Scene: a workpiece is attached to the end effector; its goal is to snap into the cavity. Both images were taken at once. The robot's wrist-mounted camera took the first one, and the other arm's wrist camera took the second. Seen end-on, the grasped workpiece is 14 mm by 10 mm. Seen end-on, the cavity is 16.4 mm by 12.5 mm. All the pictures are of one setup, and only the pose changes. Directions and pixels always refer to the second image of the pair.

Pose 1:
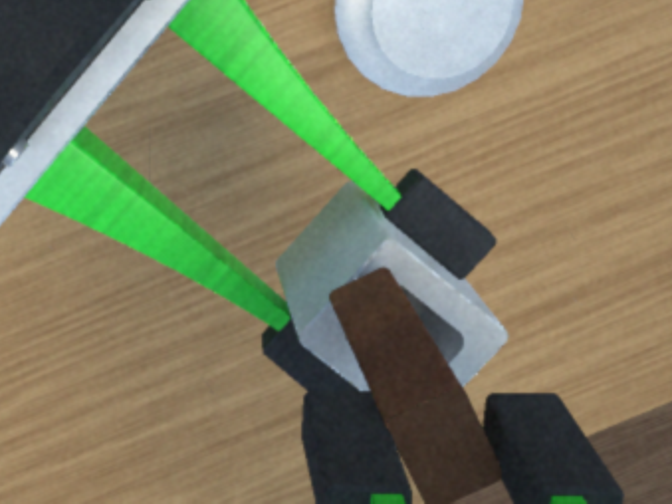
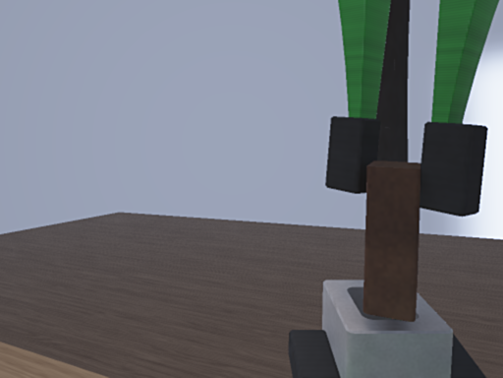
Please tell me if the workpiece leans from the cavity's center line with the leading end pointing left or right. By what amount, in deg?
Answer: Right, 0.2°

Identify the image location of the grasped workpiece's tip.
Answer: [390, 304]

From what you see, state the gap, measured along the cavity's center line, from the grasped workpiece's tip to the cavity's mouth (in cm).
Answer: 0.3 cm

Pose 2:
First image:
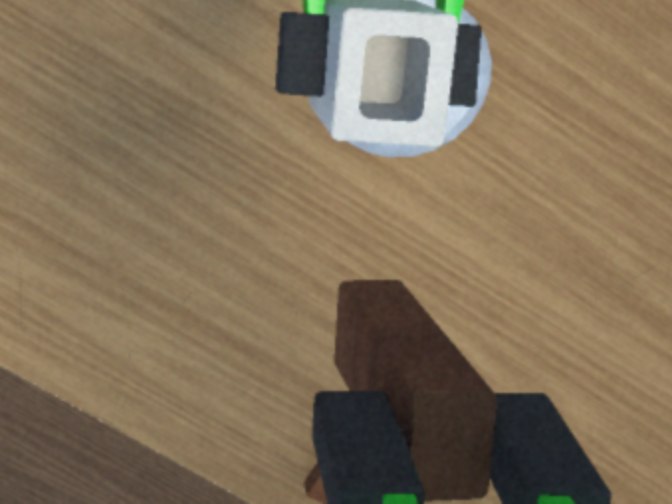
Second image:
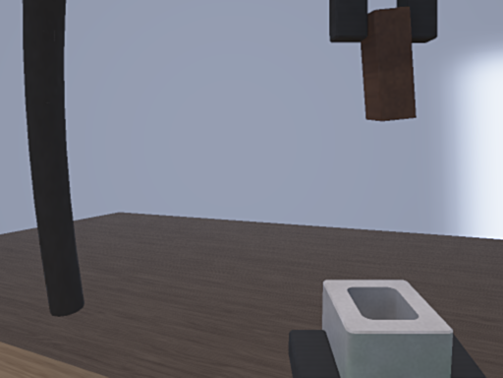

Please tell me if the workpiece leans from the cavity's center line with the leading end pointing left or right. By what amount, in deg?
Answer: Right, 5.5°

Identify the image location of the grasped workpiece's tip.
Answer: [389, 118]

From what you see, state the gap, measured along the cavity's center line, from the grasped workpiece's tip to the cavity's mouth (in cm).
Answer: 4.1 cm
